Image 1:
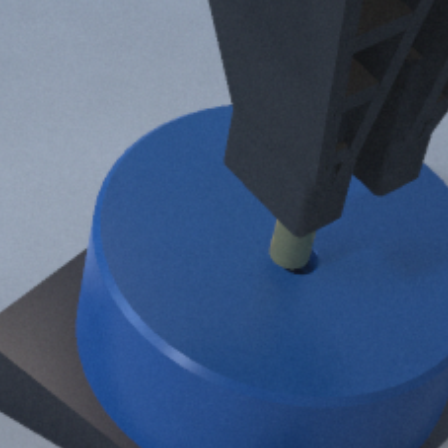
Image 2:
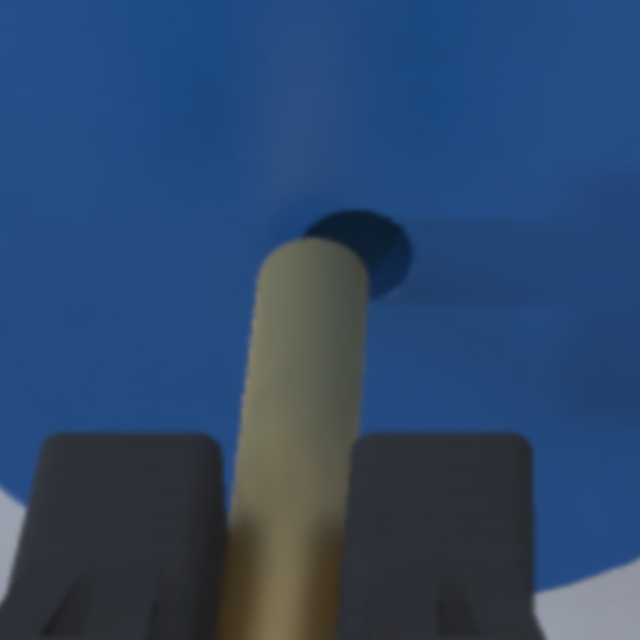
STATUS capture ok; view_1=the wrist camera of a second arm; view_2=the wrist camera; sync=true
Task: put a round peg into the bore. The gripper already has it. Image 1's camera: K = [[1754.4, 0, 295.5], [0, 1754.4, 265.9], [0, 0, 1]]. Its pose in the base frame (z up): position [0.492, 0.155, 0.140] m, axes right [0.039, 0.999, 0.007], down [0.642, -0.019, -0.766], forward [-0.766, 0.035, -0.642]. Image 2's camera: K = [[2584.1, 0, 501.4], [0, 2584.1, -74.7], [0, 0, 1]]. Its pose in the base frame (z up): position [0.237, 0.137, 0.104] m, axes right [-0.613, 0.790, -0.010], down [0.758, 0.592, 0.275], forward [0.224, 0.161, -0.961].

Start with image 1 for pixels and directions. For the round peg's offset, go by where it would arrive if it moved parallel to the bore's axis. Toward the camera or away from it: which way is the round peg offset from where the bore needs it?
Toward

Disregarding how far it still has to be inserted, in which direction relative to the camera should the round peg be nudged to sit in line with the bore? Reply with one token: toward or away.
away

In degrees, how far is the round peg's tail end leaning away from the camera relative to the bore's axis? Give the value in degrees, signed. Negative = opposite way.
-1.5

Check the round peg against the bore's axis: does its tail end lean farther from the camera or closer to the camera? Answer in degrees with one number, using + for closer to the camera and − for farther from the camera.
1.5

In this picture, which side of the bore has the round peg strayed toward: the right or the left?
It has strayed toward the left.

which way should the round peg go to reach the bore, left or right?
right

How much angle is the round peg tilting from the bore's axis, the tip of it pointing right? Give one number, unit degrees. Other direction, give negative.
1.3

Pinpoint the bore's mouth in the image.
(298, 257)

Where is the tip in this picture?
(288, 255)

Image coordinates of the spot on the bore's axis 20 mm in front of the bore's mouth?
(326, 165)

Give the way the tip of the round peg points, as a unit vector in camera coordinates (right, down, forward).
[-0.17, 0.64, 0.75]

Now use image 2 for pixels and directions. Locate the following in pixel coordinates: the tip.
(314, 278)

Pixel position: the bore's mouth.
(355, 259)

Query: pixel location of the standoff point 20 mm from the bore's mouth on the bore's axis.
(353, 505)

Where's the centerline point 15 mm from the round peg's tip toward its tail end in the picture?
(297, 461)

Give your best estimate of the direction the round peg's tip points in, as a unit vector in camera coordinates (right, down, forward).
[-0.01, -0.49, 0.87]

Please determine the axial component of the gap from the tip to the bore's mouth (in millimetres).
1.8

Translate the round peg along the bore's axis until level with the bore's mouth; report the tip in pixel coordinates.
(314, 259)

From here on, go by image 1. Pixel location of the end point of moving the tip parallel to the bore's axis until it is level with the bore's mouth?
(286, 263)

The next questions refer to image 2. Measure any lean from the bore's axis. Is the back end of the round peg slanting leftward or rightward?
It slants leftward.
